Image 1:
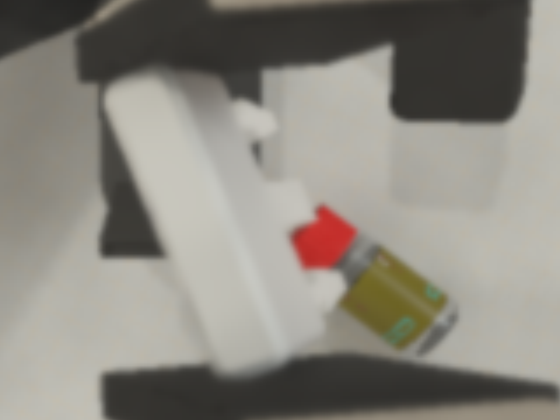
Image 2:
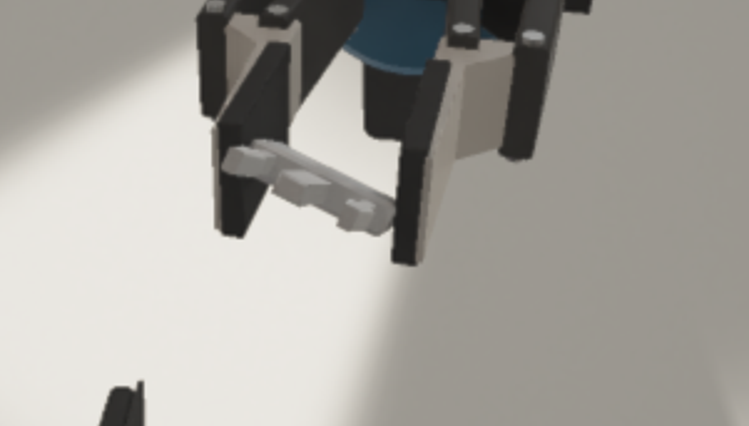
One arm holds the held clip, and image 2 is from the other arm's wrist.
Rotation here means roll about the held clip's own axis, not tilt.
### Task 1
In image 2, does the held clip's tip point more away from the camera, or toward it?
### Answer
Toward
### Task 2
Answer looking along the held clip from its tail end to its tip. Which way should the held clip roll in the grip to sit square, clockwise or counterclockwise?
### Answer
Clockwise
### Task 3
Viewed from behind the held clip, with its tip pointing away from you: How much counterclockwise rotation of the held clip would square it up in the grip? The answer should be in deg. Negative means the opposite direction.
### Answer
-18
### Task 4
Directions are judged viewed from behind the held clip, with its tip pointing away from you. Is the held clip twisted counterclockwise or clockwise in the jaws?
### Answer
Counterclockwise
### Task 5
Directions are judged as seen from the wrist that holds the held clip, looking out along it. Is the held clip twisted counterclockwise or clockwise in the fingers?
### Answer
Counterclockwise
